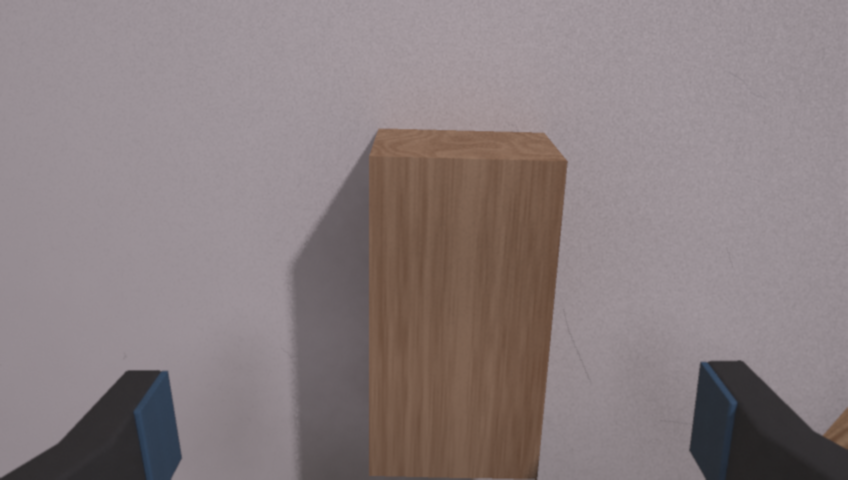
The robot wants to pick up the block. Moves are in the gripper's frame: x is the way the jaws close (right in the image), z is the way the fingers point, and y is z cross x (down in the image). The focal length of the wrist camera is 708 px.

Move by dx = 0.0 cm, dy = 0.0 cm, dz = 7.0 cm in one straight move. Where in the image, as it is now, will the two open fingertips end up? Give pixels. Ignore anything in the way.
(256, 278) and (607, 272)

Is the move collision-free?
No.
